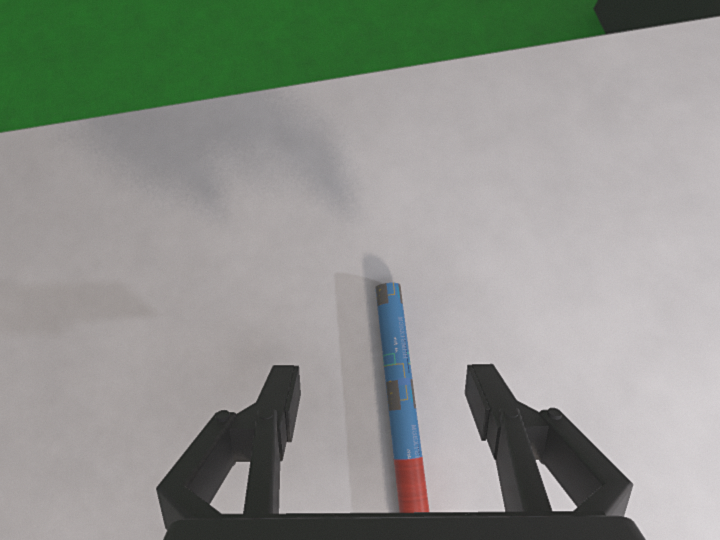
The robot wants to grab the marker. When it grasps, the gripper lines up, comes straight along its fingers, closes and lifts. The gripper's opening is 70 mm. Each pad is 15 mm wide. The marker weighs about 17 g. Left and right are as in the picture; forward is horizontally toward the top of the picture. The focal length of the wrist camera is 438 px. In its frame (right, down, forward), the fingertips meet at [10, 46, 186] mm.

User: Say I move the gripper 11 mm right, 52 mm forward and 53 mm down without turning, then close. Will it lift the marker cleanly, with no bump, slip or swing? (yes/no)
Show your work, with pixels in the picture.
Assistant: Open fingertips: [335, 294] and [457, 294]
Their height above the table: 30 mm
Way in: clear.
Between the pads: nothing. They close 12 mm short of it.
Answer: no
